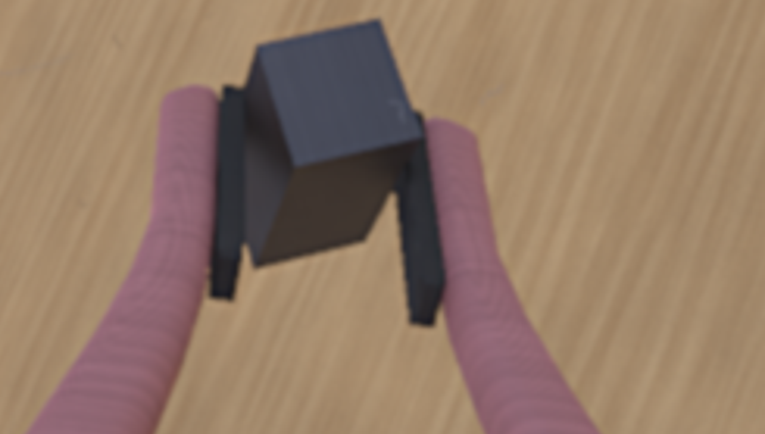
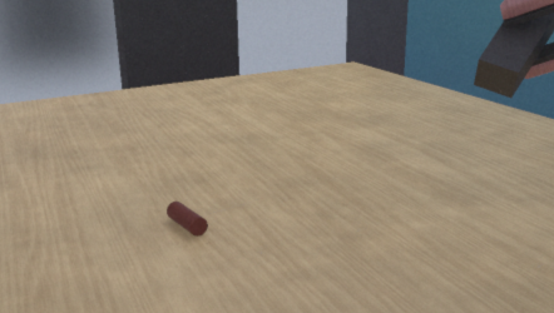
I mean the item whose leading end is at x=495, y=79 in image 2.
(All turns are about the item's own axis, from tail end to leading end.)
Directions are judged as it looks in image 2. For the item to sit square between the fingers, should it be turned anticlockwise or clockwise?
anticlockwise

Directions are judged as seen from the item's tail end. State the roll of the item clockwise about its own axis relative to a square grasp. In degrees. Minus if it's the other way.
-21.6

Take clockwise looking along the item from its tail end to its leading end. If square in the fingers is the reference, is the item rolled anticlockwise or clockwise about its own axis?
anticlockwise

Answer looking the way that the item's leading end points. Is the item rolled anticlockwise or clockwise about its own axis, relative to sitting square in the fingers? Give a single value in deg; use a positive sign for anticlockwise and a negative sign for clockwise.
21.6
